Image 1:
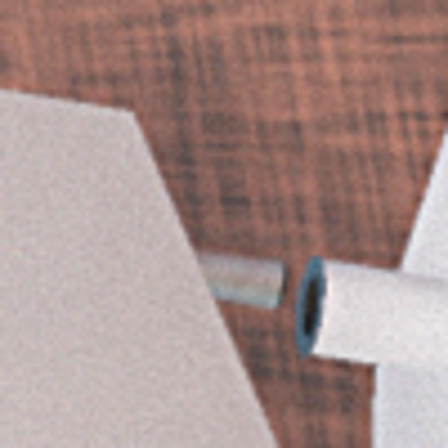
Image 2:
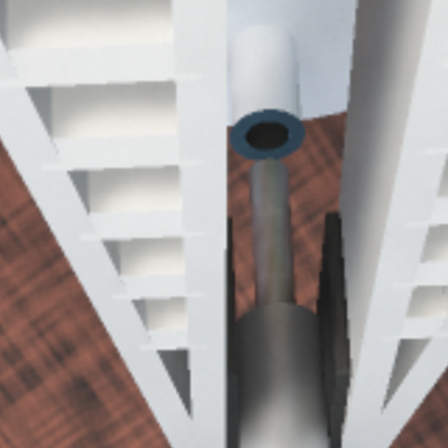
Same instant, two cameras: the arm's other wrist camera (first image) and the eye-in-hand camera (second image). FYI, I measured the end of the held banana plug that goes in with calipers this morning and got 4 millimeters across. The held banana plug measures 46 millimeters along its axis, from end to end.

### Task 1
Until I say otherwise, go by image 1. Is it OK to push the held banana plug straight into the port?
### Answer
Not yet. Move the held banana plug 1.3 mm toward the bottom of the picture and 1.7 mm nearer to the camera. Then guide it straight in.
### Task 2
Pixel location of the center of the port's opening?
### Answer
(310, 305)
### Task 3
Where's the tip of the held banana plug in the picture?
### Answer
(282, 283)
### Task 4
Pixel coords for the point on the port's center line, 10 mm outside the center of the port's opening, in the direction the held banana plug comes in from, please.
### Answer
(180, 285)
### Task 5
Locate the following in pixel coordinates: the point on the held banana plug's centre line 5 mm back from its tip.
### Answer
(218, 273)
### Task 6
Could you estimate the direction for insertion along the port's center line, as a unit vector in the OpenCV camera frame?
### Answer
[0.98, 0.18, 0.11]
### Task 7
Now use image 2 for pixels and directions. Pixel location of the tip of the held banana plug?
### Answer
(268, 166)
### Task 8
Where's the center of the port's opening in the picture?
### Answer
(267, 135)
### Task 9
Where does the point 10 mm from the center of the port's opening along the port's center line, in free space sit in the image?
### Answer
(272, 224)
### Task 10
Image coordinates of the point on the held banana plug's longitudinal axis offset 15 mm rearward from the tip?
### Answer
(275, 300)
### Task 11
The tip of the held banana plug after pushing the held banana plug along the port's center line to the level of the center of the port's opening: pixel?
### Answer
(267, 150)
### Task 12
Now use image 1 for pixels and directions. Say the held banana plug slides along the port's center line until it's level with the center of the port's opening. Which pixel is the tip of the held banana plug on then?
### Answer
(306, 287)
